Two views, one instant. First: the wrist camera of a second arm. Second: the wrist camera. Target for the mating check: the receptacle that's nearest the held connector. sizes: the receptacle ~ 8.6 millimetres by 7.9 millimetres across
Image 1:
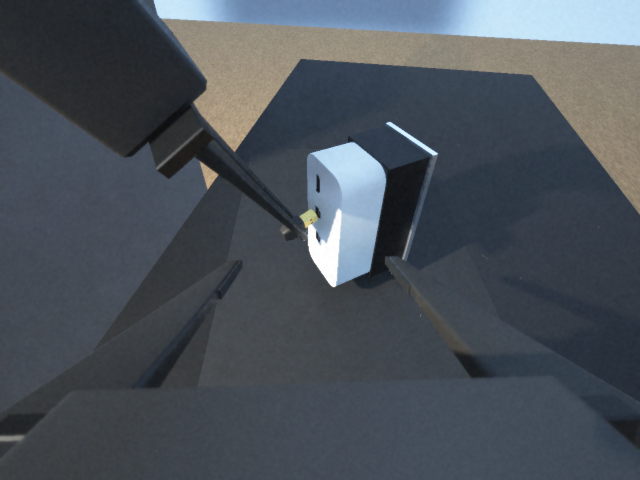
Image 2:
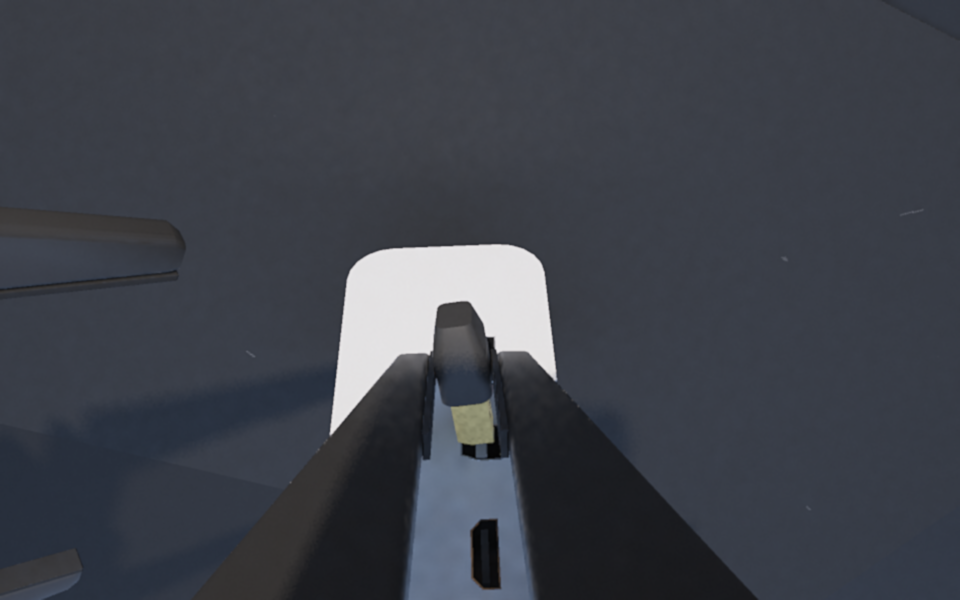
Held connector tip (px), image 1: (315, 214)
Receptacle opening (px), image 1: (317, 212)
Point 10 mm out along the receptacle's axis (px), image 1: (306, 216)
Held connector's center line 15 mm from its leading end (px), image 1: (298, 225)
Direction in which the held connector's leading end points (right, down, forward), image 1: [0.81, -0.54, 0.25]
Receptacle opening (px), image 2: (481, 442)
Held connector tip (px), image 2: (475, 432)
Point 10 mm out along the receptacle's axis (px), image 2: (479, 411)
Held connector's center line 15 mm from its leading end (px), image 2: (465, 373)
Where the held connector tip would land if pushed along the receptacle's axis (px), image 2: (476, 441)
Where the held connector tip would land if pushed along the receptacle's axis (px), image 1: (318, 213)
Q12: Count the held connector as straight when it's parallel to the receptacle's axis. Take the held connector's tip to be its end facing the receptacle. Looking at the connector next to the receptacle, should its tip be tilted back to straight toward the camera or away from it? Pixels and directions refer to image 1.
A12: Its tip should be tilted back away from the camera.
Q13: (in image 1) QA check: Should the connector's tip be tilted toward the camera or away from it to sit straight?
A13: The tip should be tilted 4° away from the camera.
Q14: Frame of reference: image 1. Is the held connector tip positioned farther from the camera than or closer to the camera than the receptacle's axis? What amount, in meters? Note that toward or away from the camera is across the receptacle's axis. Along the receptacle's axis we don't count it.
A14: 0.000 m
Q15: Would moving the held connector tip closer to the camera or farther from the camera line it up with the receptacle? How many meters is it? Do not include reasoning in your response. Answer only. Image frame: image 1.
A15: 0.000 m
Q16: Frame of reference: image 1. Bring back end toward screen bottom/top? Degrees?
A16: Toward screen top, 13°
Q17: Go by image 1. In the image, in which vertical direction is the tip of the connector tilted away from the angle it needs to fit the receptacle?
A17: Up
